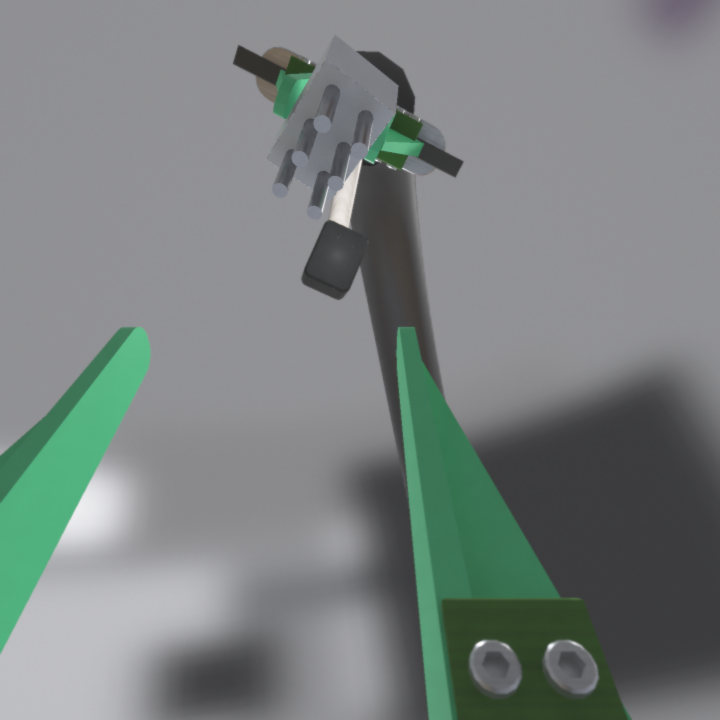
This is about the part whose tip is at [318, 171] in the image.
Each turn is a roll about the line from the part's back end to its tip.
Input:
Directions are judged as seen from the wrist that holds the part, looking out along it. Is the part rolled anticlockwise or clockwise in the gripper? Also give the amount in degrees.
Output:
anticlockwise, 13°
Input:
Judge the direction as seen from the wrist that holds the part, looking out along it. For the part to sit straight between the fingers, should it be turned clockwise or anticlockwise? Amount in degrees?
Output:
clockwise, 13°
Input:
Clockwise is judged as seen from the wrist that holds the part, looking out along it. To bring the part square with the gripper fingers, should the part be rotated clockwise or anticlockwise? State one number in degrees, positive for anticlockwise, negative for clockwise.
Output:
-13
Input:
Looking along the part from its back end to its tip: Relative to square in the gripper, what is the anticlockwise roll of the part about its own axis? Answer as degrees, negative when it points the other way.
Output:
13
